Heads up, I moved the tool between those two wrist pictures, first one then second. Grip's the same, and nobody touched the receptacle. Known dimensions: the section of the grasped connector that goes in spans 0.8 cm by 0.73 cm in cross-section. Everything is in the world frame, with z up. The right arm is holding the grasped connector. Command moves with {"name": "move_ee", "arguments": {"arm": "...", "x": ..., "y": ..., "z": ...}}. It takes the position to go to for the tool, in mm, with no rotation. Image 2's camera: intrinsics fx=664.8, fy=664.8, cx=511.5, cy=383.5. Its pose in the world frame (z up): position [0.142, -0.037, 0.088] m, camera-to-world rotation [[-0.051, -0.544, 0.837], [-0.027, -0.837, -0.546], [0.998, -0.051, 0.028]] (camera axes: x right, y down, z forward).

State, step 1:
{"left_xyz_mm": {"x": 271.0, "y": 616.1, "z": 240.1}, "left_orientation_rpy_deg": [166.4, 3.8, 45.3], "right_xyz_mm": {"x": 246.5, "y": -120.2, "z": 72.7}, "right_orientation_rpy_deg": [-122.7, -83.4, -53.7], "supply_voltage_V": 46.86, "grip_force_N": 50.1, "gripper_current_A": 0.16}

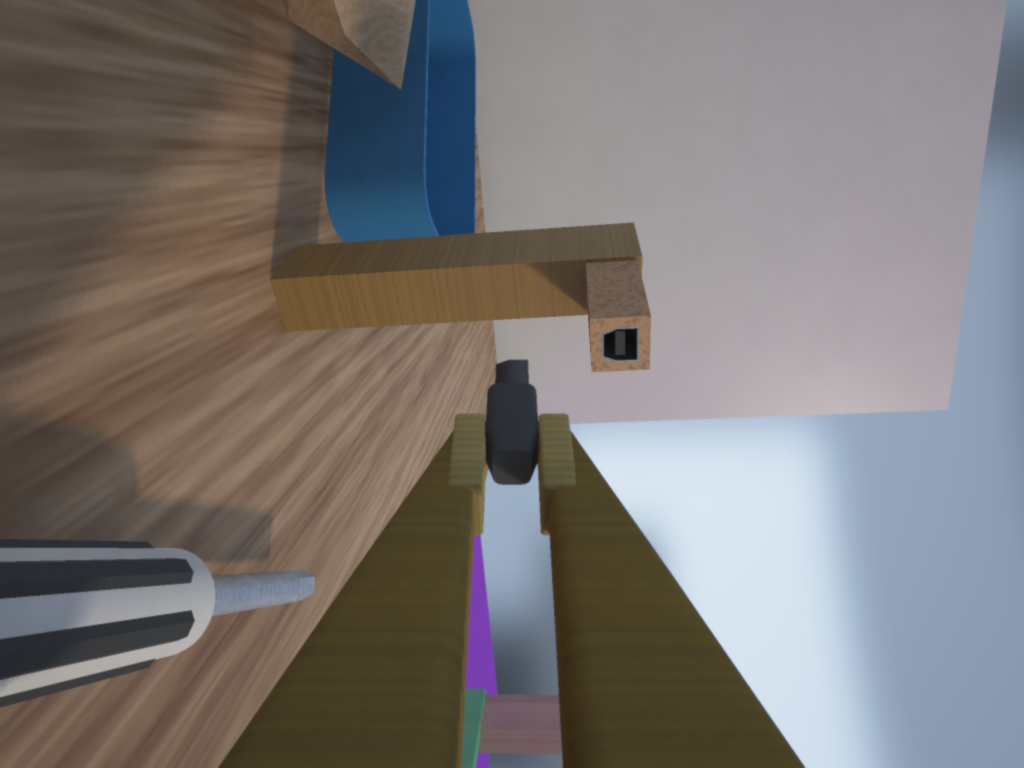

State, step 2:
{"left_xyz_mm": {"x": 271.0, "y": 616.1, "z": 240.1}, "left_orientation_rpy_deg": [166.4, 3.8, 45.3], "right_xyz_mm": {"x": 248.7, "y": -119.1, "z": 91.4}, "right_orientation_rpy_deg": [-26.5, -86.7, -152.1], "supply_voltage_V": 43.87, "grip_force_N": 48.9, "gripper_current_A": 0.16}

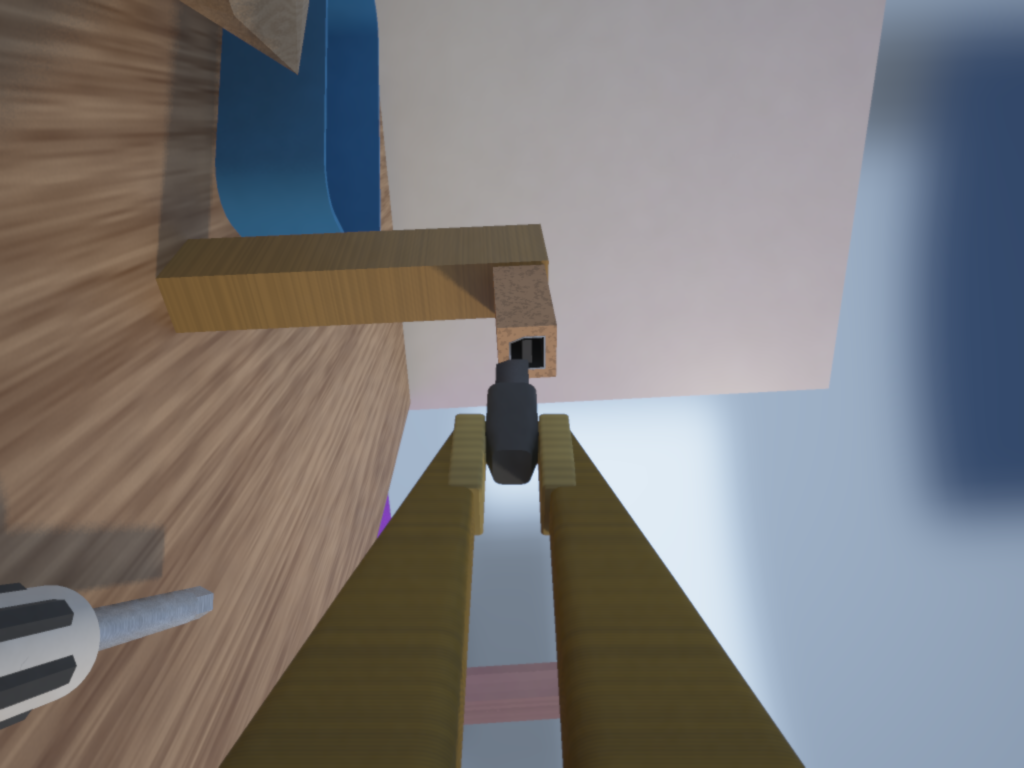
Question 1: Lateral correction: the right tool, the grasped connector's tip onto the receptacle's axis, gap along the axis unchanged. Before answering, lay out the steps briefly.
Now at {"x": 248.7, "y": -119.1, "z": 91.4}
Move by {"x": 0.0, "y": 0.2, "z": 4.1}
x: 248.7 + 0.0 = 248.7
y: -119.1 + 0.2 = -118.9
z: 91.4 + 4.1 = 95.5
So: {"name": "move_ee", "arguments": {"arm": "right", "x": 248.7, "y": -118.9, "z": 95.5}}
